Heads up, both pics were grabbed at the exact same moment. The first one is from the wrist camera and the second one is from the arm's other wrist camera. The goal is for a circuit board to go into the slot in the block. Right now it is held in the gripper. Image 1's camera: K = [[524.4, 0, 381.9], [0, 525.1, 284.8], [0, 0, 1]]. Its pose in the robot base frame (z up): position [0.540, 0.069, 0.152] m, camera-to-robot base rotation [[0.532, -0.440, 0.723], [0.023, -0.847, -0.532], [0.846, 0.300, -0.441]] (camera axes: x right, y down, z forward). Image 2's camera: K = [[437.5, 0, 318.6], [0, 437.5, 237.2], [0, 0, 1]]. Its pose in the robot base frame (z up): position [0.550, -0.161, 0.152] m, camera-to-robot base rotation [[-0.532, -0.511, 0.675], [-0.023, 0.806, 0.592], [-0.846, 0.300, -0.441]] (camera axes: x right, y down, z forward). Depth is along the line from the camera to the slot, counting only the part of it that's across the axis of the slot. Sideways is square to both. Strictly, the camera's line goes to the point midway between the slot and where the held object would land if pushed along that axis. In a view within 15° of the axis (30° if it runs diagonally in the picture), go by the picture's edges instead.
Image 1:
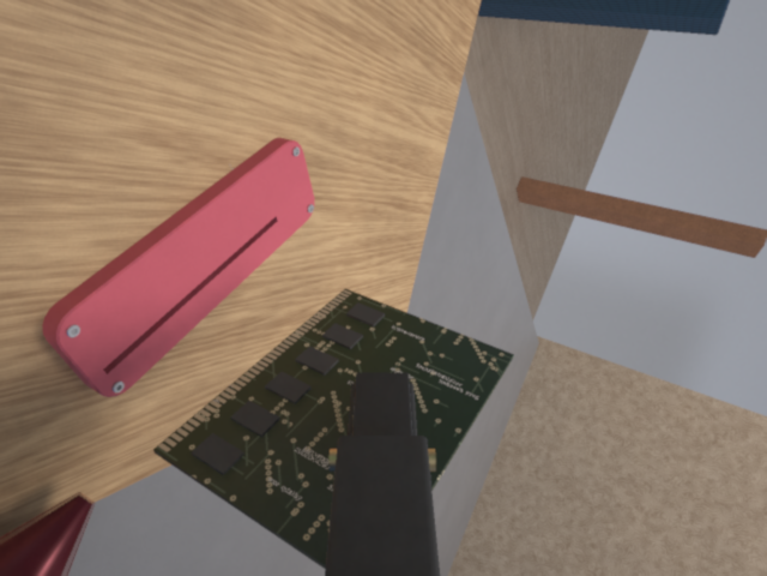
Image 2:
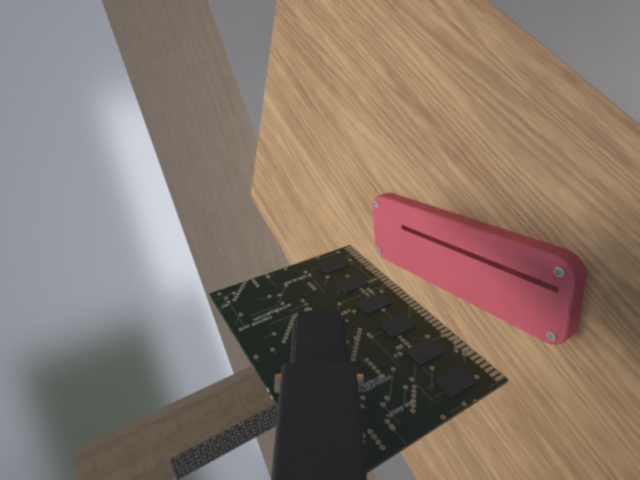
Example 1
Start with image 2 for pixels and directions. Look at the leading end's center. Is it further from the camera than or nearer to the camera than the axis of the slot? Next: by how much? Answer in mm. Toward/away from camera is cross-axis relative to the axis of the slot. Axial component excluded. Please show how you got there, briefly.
Image 2: leading end at [414, 301], slot at [466, 253]
Image 1: leading end at [266, 355], slot at [202, 285]
Let g be the gap along the axis, d the offset away from image 2's camera, and s the offset downward in image 2
s ≈ 9.2 mm
In image 2 it looks 25.3 mm out along the axis: 0.74 g + 0.68 d - 0.02 s = 25.3
In image 1 it looks 12.4 mm across the axis (down is positive): -0.99 d + 0.15 s = 12.4
Solving: g = 44.7 mm, d = -11.1 mm
So: 11.1 mm nearer
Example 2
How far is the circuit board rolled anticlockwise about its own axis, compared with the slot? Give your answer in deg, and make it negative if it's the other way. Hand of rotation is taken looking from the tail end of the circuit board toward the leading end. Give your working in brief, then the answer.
Across its leading end, its midline runs from [352, 248] to [502, 376]
Matched to the slot, that would run from [352, 264] to [507, 355]
So it's rolled about 12° clockwise
So: -12
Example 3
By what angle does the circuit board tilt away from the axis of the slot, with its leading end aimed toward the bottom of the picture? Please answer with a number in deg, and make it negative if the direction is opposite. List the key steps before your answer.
Leading end at [414, 301]
50 mm back along its center line: [304, 351]
If it were straight, that would be at [304, 354]
The difference has a component of 3.3 px toward the top of the picture
At about 3.02 px/mm, that's 3.3 / 3.02 = 1.1 mm
Its tail end leans asin(1.1 / 50) = 1° that way, so its leading end points toward the bottom of the picture
So: 1
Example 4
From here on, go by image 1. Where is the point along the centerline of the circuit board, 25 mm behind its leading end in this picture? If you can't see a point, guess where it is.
[329, 386]
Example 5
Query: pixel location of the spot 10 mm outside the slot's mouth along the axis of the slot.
[220, 293]
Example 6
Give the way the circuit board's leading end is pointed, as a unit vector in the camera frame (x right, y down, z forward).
[-0.85, -0.32, 0.42]
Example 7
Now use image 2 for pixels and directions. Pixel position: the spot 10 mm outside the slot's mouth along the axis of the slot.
[450, 260]
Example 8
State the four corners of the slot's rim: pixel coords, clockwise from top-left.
[402, 224], [556, 286], [555, 292], [402, 229]
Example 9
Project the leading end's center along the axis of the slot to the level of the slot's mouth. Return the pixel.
[492, 263]
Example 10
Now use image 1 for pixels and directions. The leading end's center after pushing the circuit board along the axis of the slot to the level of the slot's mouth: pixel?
[173, 311]
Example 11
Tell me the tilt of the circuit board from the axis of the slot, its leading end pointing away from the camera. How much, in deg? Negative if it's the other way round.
-1
